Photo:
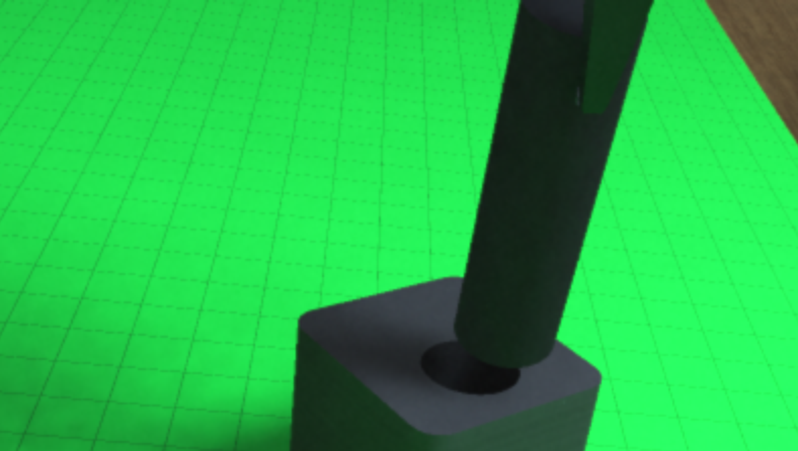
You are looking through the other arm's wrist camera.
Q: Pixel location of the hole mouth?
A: (470, 366)
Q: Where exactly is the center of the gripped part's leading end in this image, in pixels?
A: (504, 332)
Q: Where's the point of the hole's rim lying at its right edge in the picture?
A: (520, 375)
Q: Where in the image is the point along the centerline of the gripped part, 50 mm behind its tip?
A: (546, 159)
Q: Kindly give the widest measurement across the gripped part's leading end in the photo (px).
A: 102 px
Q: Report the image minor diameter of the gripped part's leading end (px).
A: 67 px
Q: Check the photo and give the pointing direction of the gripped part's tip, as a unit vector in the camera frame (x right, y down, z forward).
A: [-0.14, 0.65, 0.74]
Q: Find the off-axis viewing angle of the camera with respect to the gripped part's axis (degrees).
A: 49°
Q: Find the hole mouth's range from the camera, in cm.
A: 31.8 cm
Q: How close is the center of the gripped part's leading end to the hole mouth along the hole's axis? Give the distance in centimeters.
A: 1.36 cm
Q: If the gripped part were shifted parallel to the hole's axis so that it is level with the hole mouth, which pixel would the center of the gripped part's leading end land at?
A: (496, 378)
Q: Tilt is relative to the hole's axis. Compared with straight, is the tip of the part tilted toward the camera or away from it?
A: The tip is tilted 11° away from the camera.
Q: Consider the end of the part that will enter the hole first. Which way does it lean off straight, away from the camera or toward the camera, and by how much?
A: Away from the camera, 11°
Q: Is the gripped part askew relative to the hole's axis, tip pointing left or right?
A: Left
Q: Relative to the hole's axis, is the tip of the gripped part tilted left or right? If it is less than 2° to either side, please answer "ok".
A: Left
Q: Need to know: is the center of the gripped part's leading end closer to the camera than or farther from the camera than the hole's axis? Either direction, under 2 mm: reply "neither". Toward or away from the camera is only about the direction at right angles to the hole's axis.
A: Closer
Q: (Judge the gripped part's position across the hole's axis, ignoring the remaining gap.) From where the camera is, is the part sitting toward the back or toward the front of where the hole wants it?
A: front
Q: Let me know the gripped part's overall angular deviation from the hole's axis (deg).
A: 11°
